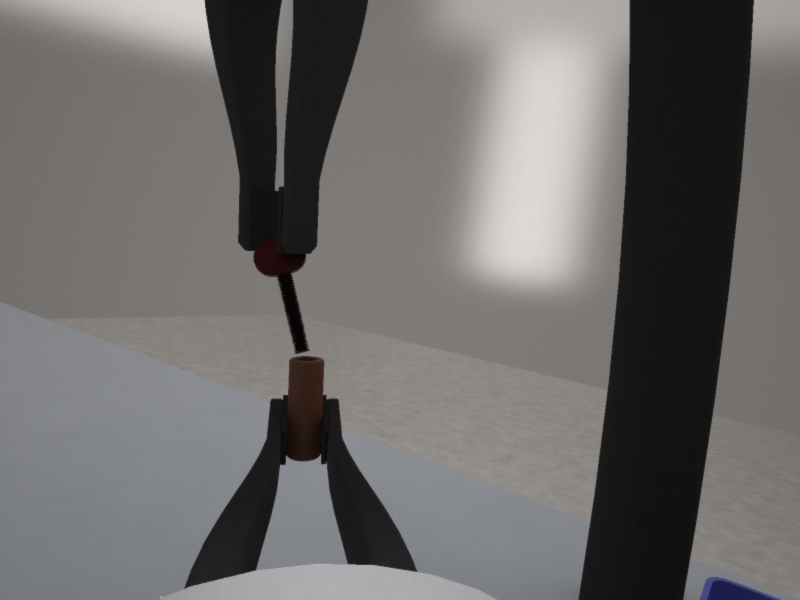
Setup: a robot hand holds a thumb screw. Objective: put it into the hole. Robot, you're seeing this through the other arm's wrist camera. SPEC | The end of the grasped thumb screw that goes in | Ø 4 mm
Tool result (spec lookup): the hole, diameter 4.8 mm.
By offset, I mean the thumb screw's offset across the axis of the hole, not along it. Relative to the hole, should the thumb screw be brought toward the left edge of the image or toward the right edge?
It should be brought toward the right edge.
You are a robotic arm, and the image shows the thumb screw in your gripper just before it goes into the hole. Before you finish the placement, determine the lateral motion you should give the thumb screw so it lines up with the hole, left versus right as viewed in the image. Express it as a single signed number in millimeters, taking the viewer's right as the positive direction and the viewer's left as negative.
+1 mm
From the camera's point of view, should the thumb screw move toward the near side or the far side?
Toward the near side.
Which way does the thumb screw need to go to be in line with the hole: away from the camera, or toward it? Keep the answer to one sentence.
It needs to go toward the camera.
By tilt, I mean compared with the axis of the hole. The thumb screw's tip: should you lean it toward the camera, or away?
away
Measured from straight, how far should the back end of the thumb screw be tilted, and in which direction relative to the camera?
14°, toward the camera
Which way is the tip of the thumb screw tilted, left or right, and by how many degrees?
Right, 15 degrees
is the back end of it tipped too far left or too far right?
left
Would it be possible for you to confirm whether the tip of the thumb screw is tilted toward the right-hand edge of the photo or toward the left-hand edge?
It is tilted toward the right-hand edge.
